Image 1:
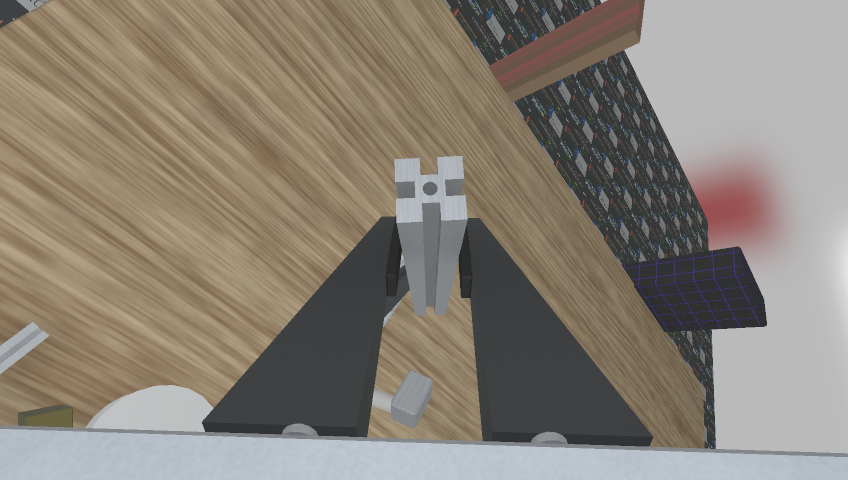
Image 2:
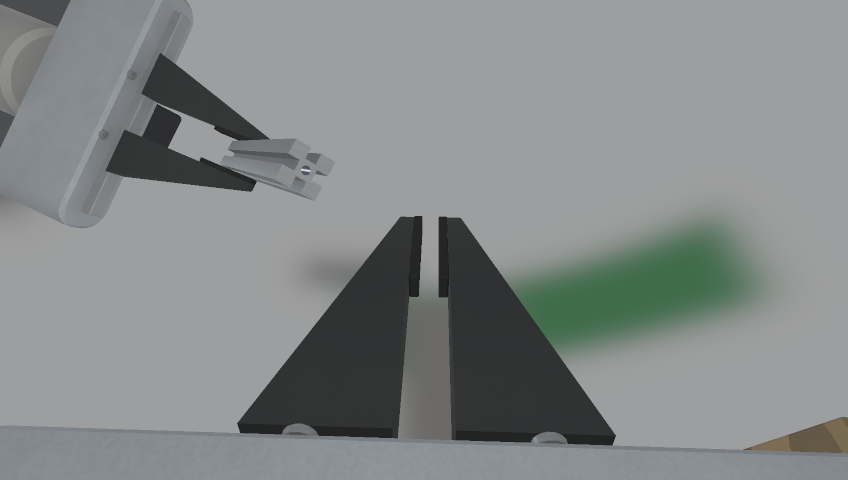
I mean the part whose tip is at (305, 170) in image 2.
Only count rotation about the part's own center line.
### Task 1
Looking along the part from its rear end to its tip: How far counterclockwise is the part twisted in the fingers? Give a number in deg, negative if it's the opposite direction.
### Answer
4
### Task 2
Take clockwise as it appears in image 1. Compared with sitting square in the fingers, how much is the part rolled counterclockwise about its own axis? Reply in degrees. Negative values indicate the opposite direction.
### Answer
4
